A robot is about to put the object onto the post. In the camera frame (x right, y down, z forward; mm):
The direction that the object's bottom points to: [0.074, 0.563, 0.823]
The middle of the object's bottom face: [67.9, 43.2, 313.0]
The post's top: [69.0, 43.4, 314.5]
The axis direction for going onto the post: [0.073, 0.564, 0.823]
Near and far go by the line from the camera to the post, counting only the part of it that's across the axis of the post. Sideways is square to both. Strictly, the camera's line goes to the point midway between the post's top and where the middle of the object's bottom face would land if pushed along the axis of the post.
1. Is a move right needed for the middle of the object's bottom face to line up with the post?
Yes
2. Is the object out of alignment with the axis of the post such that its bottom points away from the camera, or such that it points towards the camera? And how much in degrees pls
0 degrees
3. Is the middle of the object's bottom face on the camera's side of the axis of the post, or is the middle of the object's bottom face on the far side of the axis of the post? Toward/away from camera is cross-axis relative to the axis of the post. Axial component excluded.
Camera's side
